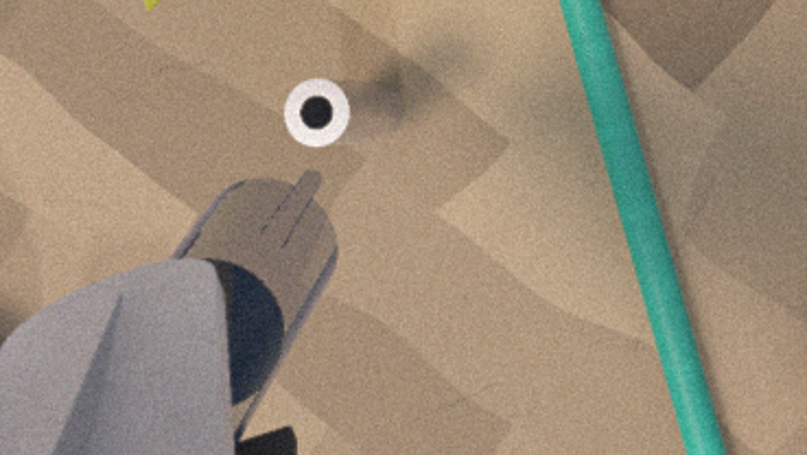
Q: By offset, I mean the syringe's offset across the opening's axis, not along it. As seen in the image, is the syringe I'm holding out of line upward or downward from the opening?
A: downward
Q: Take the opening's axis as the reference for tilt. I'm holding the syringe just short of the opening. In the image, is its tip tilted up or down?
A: Up
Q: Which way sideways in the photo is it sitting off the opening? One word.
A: right
